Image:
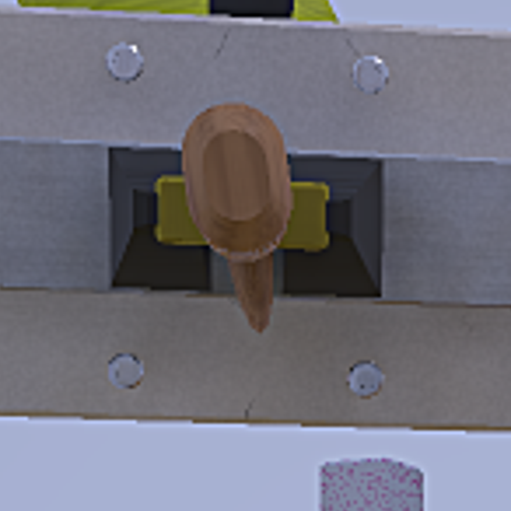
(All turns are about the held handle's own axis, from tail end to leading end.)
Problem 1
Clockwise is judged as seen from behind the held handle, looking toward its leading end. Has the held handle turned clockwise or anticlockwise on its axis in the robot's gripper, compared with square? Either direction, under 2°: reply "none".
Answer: Clockwise
